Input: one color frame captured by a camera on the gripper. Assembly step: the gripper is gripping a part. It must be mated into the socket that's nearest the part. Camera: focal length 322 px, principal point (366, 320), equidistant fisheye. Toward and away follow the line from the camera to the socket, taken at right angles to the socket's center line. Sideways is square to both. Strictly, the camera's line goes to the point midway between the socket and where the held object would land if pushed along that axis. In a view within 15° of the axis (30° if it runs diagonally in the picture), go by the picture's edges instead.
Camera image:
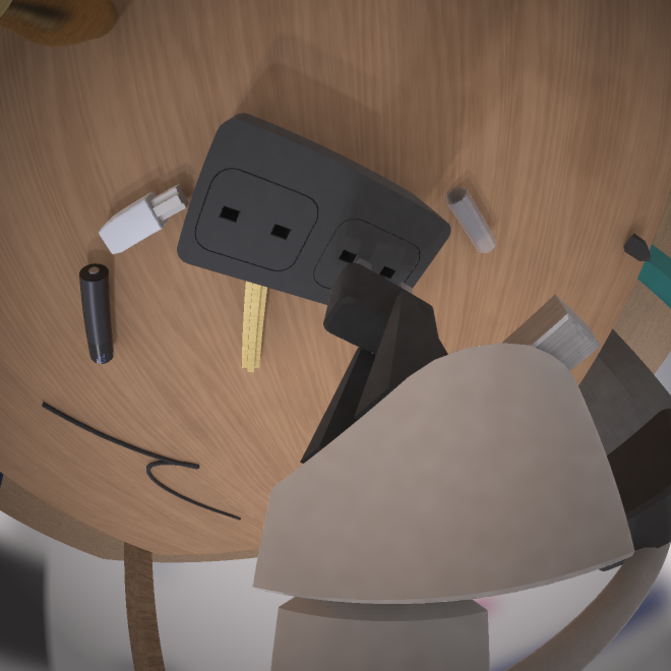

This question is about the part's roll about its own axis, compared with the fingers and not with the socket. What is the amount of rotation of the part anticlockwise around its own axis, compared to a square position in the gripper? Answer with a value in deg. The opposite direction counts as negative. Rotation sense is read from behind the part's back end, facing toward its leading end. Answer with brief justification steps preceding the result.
Across its leading end, its midline runs from (357, 260) to (409, 290)
Square in the fingers, that would run from (357, 260) to (409, 290)
So it's rolled about 0°
Answer: 0

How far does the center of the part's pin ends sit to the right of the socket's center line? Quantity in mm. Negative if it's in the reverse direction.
3.7

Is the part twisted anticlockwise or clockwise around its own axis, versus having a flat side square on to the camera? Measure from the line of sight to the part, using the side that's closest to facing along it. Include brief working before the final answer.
Across its leading end, its midline runs from (357, 260) to (409, 290)
Square to the camera, that would run from (352, 275) to (415, 275)
So it's rolled about 34° clockwise
Answer: clockwise

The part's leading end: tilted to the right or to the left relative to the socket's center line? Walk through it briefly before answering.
Leading end at (384, 275)
30 mm back along its center line: (383, 317)
If it were straight, that would be at (408, 317)
The difference has a component of 21.5 px to the left
At about 2.65 px/mm, that's 21.5 / 2.65 = 8.1 mm
Its back end leans asin(8.1 / 30) = 16° that way, so its leading end points to the right
Answer: right

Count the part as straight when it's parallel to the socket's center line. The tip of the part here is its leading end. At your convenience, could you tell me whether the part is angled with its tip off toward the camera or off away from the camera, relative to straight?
Away

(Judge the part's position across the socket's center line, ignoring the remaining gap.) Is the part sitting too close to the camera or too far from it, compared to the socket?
Too far

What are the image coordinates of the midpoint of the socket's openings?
(368, 265)

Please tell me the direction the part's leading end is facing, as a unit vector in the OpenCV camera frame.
[0.05, -0.64, 0.77]

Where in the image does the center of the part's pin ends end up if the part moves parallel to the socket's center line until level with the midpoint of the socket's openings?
(380, 268)

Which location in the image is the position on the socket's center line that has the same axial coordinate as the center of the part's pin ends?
(372, 271)

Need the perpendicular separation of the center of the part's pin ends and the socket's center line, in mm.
6.2 mm
